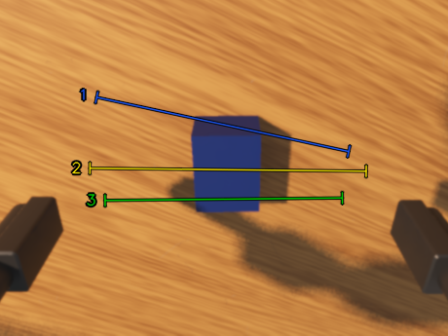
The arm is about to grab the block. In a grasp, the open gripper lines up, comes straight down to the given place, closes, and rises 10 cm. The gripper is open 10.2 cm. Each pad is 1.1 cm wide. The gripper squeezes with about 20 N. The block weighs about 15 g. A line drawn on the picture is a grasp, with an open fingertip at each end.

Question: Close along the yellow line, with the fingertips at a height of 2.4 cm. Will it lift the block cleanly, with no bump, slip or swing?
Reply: No
